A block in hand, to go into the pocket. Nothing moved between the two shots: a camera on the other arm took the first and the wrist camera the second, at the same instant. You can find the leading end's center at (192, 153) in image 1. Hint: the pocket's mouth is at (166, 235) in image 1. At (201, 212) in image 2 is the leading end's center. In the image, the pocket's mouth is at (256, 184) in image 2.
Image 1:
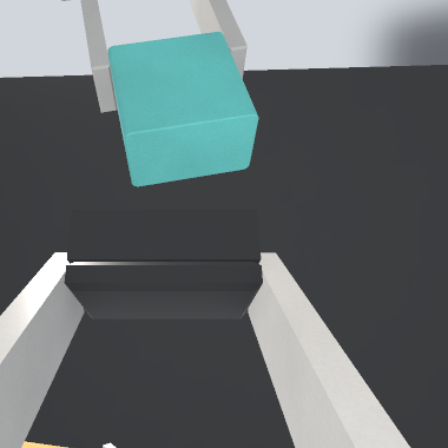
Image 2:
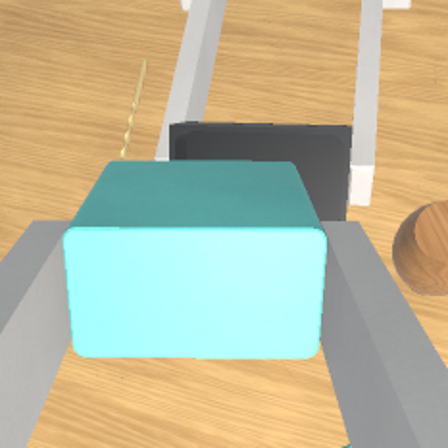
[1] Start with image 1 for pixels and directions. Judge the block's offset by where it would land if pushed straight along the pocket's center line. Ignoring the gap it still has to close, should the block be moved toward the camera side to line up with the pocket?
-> Yes
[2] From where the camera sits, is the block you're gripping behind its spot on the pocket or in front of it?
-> Behind
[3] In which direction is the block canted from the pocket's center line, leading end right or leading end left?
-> Right
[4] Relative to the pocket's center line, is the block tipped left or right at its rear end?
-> Left
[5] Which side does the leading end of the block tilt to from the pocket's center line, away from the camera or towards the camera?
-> Towards
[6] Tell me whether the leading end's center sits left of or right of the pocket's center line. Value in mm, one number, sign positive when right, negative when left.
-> +8.9
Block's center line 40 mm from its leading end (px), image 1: (171, 82)
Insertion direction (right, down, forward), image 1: [0.00, 0.94, -0.34]
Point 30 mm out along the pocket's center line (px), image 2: (239, 199)
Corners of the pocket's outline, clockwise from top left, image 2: (174, 130), (346, 135), (338, 238), (174, 228)
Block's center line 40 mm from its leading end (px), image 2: (196, 277)
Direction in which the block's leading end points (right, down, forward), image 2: [0.01, -0.41, 0.91]
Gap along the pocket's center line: 34.1 mm
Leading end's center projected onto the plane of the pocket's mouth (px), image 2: (226, 192)
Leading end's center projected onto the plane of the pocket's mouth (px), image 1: (193, 239)
